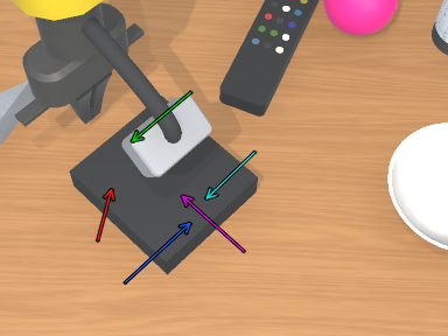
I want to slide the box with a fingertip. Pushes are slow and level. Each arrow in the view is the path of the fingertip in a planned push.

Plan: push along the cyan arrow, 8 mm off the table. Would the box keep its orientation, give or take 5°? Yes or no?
No
